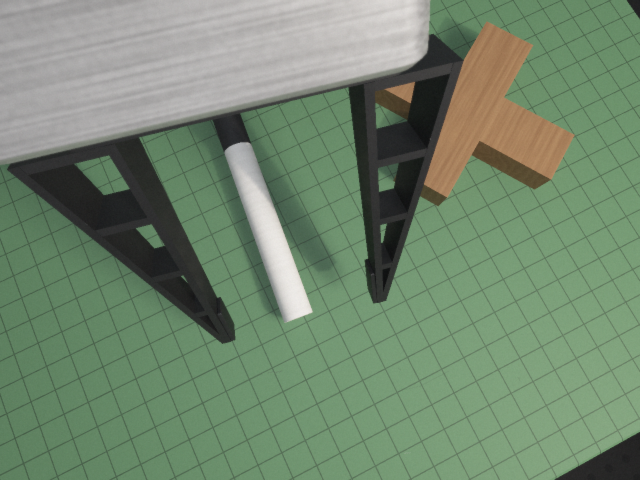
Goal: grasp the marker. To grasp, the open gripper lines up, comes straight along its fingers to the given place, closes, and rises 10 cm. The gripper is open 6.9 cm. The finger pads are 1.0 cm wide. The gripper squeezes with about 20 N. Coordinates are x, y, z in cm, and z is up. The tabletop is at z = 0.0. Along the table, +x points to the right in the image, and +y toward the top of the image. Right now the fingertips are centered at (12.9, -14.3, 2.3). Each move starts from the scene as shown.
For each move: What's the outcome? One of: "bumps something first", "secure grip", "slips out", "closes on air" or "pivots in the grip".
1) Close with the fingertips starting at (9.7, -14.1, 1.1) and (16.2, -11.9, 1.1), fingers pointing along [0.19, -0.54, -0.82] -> secure grip
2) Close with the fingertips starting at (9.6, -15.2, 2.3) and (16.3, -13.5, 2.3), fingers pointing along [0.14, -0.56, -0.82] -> closes on air
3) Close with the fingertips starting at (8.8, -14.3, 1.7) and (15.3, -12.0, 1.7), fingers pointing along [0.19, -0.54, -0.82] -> slips out
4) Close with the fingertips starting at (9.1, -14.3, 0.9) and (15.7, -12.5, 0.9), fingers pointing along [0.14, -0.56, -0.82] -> secure grip
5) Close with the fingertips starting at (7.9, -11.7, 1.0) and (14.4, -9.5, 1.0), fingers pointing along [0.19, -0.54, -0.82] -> secure grip
